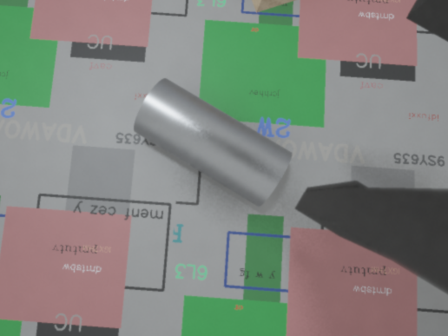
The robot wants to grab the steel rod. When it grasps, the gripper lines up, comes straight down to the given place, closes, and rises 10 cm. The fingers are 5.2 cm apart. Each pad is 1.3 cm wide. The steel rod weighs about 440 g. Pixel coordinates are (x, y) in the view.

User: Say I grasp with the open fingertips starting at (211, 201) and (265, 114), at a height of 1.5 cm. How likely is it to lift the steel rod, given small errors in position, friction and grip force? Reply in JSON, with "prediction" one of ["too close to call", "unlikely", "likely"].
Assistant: {"prediction": "likely"}
